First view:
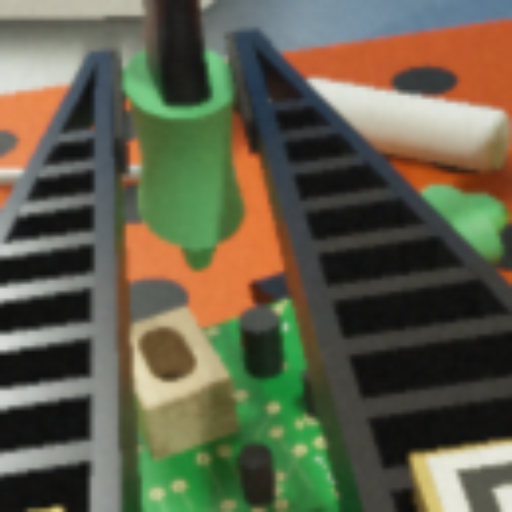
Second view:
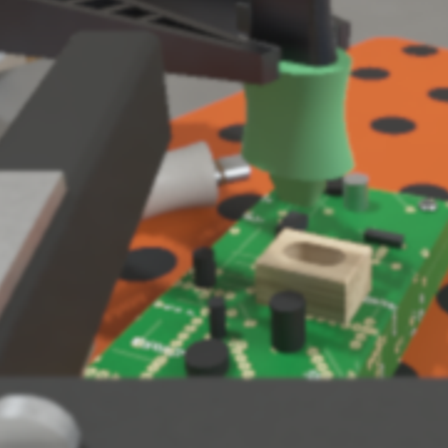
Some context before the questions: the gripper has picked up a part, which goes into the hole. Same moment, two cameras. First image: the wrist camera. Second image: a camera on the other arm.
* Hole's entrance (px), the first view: (166, 353)
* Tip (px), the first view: (196, 256)
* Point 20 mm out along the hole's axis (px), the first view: (147, 238)
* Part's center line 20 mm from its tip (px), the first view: (183, 131)
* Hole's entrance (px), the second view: (314, 253)
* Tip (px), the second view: (298, 200)
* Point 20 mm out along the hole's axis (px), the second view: (313, 159)
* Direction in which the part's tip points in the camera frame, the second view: [0.01, 0.93, 0.38]
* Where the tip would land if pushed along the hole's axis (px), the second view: (299, 270)
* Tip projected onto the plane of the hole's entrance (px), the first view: (208, 340)

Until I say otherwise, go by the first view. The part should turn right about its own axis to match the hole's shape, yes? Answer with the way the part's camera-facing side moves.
Yes

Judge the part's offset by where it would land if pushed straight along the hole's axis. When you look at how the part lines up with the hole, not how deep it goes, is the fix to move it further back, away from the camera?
No

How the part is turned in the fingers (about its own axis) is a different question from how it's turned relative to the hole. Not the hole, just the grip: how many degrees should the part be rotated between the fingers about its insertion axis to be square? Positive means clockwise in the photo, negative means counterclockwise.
8°

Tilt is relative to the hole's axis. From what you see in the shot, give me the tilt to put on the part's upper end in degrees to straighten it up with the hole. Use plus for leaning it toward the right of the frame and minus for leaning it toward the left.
-2°

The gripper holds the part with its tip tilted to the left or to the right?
The tip is tilted to the left.
